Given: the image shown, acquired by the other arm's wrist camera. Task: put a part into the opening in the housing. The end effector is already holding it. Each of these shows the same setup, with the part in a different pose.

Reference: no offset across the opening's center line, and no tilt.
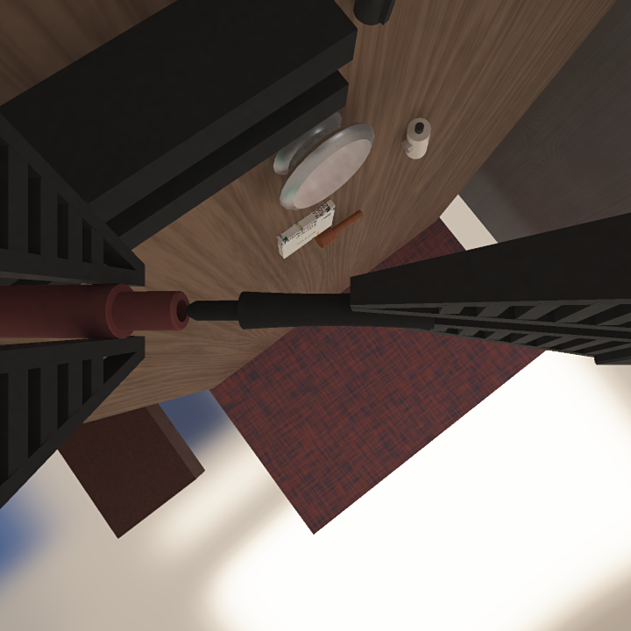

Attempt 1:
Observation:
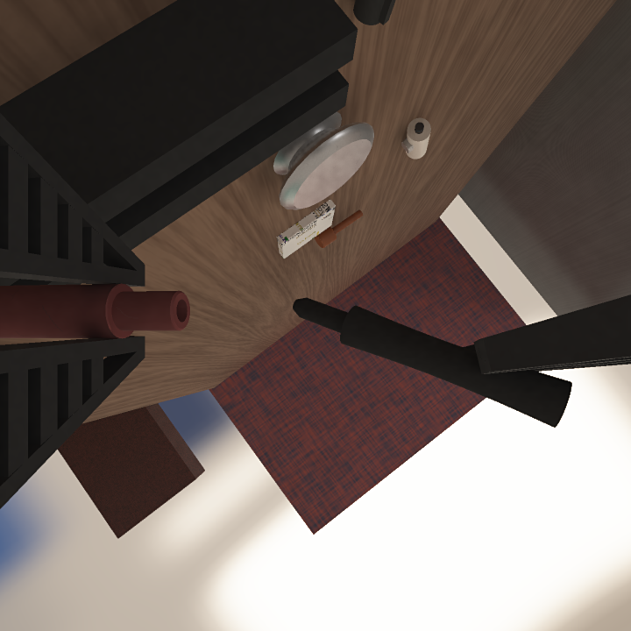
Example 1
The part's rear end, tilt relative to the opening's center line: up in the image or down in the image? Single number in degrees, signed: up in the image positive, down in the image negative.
-19

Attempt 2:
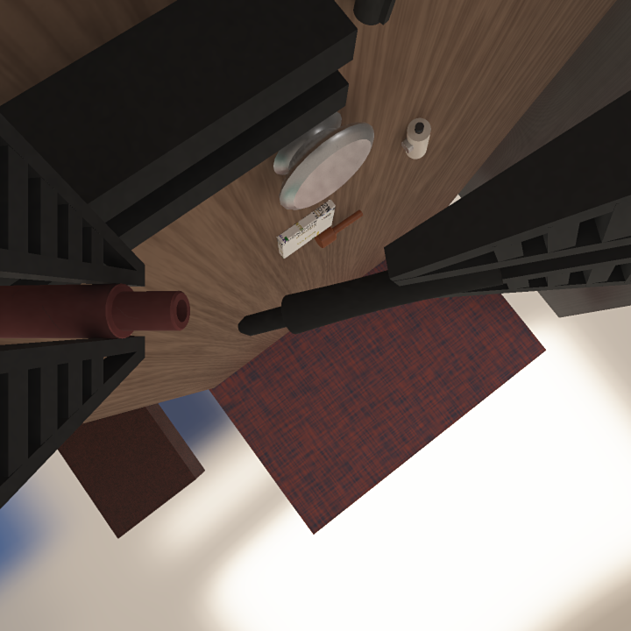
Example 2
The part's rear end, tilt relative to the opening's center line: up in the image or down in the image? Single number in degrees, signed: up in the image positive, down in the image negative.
13

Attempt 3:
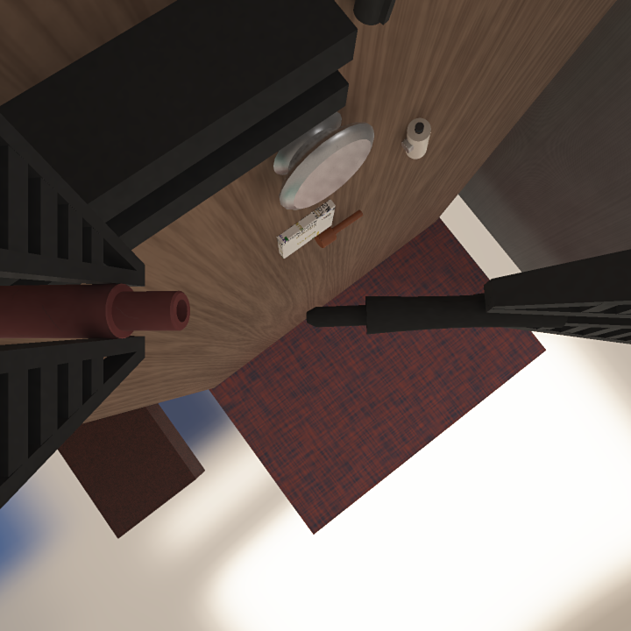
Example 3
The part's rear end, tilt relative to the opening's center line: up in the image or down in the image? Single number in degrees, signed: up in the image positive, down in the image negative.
2

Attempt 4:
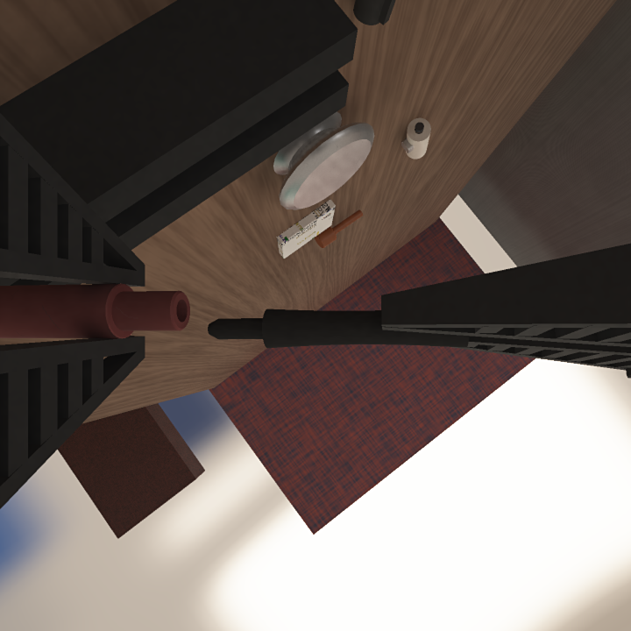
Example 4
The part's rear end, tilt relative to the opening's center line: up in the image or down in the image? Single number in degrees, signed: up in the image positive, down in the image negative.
1

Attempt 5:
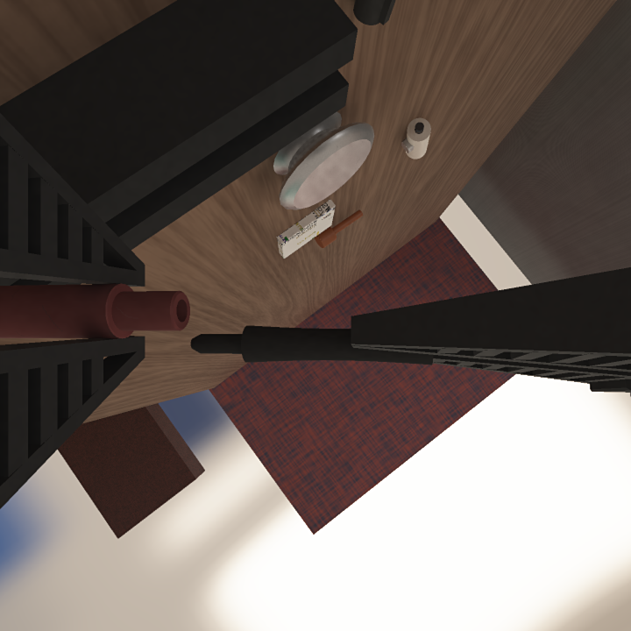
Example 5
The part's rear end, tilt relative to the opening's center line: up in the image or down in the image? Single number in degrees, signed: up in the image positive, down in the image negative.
0

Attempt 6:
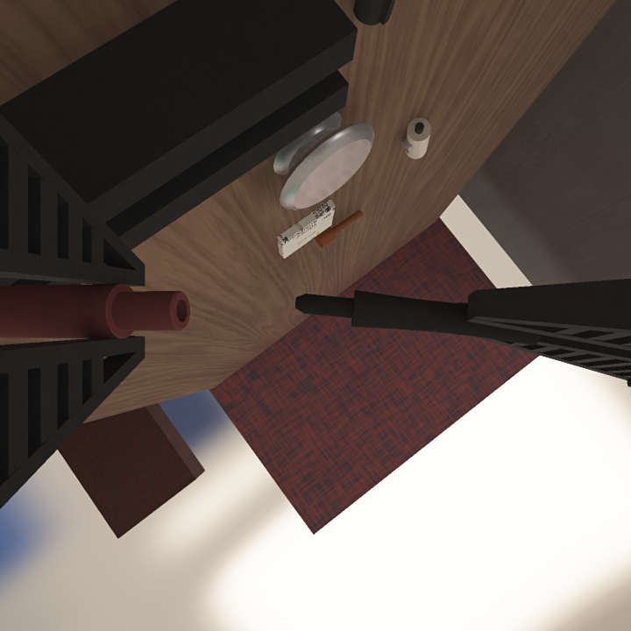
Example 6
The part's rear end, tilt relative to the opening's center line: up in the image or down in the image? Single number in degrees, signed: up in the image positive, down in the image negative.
-6

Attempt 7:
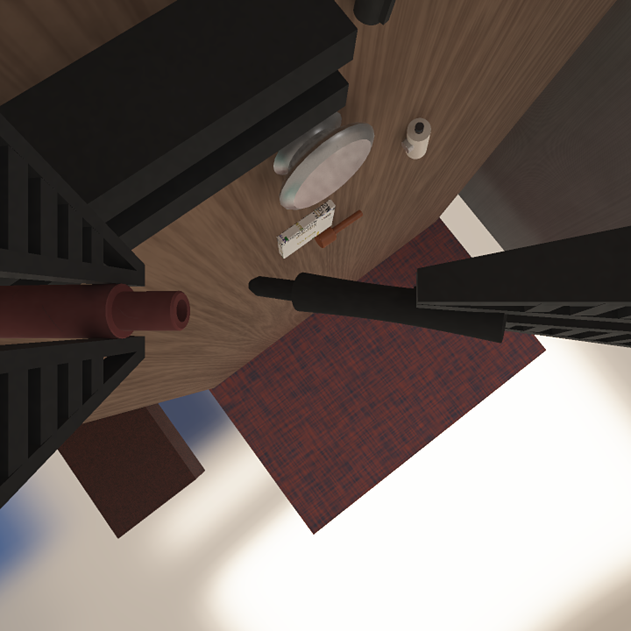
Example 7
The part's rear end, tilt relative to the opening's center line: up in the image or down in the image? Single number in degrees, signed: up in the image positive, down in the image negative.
-8
